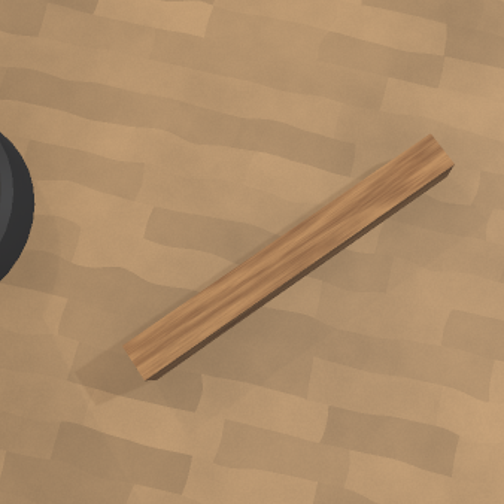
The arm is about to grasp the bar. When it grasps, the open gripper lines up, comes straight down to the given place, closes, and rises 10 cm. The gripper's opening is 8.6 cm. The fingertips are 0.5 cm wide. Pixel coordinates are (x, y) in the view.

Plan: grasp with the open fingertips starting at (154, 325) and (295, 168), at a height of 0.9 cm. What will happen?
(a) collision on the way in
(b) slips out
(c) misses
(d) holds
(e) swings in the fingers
a
